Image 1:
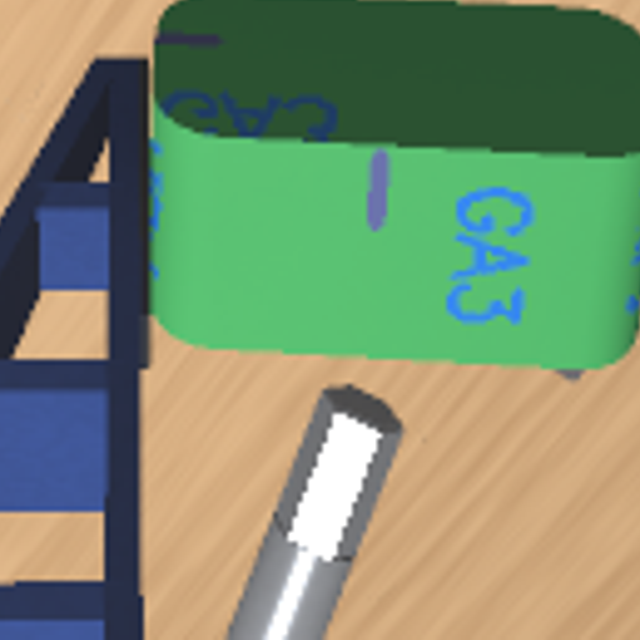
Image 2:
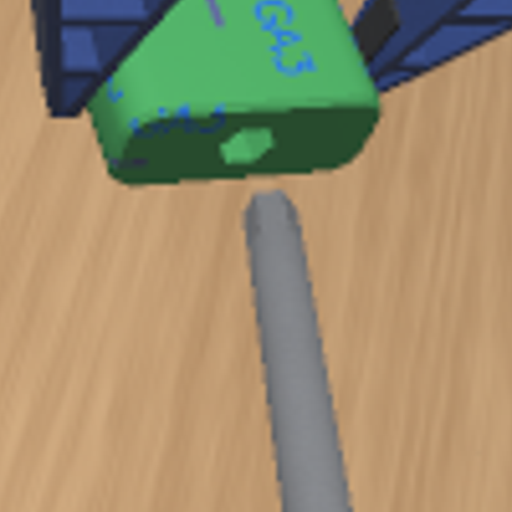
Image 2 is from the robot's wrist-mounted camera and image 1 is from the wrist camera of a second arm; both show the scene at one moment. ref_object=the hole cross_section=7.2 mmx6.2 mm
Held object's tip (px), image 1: x=365, y=404
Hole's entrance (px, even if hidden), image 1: x=385, y=282
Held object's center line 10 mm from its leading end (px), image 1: x=315, y=532
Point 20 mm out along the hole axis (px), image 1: x=369, y=481
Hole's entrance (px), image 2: x=247, y=145
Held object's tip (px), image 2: x=269, y=210
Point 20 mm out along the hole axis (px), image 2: x=297, y=282
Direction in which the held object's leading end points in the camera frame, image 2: [-0.03, -0.51, 0.86]
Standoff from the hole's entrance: 10.6 mm
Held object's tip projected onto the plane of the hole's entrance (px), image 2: x=243, y=139
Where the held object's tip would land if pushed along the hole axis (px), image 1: x=373, y=296
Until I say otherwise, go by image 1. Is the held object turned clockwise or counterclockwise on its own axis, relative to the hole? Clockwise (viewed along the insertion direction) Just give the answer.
Counterclockwise
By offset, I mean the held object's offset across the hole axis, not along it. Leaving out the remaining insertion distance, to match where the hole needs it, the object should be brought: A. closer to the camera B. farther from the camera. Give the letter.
B
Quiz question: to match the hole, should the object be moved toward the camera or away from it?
Away from it
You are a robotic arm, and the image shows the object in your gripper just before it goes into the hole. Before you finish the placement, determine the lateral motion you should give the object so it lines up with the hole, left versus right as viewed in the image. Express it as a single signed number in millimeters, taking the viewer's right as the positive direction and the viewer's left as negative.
+0.8 mm
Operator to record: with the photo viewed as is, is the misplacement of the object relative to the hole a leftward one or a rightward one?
Leftward
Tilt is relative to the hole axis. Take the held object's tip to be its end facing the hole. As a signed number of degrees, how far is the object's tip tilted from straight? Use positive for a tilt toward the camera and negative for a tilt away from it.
-27.1°
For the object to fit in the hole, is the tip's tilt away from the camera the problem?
Yes
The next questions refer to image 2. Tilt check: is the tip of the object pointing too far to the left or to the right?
right
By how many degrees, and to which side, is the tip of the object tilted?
5.4° to the right
